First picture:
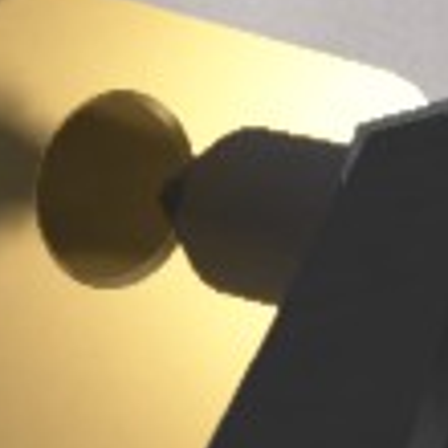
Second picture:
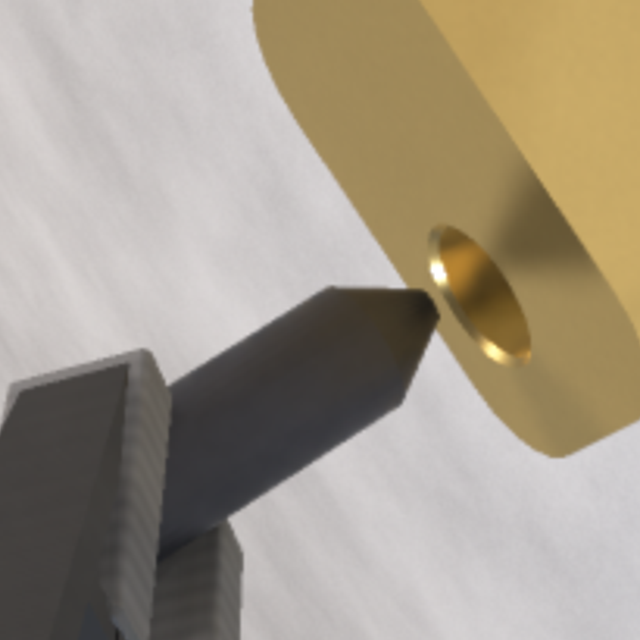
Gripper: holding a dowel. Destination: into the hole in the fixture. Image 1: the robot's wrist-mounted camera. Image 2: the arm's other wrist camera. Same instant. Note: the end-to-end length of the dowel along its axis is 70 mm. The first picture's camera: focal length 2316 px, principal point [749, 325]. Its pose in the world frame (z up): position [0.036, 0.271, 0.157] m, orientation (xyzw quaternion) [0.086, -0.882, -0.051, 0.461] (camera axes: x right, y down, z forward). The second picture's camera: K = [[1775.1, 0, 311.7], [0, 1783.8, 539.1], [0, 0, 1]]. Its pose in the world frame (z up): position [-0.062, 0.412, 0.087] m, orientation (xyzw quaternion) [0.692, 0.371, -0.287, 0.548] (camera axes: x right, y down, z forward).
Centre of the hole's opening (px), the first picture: [118, 190]
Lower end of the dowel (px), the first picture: [177, 196]
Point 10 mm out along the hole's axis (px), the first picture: [216, 210]
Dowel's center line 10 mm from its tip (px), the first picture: [279, 218]
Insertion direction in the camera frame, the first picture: [-0.80, -0.17, 0.57]
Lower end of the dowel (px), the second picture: [428, 305]
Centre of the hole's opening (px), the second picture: [478, 297]
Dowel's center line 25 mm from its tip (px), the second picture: [180, 462]
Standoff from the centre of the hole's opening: 4.0 mm
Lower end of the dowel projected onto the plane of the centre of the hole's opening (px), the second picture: [465, 281]
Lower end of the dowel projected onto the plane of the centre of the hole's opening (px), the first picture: [139, 188]

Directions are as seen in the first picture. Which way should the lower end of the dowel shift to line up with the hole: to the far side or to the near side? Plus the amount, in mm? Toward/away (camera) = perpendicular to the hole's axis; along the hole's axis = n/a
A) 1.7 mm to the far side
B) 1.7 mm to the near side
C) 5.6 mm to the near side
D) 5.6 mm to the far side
B

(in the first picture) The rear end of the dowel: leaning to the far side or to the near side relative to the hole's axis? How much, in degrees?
Far side, 1 degree

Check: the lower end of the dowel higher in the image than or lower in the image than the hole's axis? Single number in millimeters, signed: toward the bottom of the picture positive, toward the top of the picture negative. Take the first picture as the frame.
-0.4

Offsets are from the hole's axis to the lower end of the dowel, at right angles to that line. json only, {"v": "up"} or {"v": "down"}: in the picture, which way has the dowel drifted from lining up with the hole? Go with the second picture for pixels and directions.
{"v": "up"}

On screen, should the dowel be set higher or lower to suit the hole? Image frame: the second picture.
lower

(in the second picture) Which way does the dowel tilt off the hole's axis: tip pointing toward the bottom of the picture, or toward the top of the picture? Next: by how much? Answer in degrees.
Down, 1 degree
